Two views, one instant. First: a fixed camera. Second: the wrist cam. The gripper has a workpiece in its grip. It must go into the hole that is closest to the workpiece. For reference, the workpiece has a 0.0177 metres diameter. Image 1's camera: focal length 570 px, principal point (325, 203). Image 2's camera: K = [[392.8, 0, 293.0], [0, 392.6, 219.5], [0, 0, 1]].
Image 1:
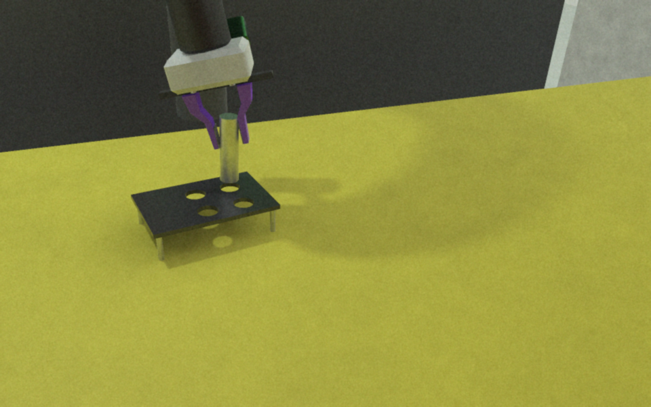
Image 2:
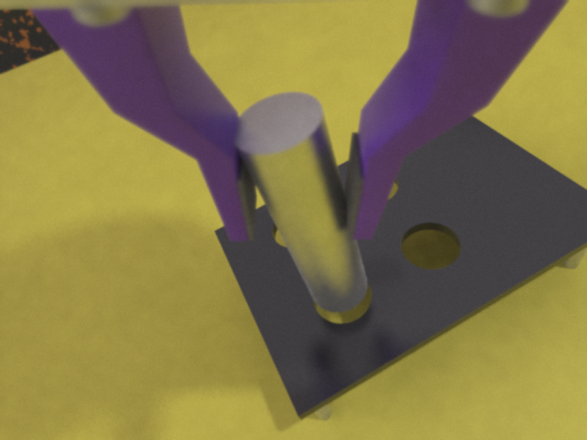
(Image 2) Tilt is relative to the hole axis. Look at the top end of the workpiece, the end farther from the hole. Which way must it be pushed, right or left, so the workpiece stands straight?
Right
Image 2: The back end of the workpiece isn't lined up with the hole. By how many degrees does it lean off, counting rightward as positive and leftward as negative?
-2°
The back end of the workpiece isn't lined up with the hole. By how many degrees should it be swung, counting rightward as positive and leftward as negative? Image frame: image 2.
+2°
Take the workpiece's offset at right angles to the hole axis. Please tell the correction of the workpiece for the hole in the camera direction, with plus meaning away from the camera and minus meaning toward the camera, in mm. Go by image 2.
+0.9 mm
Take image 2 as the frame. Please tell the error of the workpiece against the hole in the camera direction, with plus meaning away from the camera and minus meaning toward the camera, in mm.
-0.9 mm
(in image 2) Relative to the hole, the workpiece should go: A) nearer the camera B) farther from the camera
B
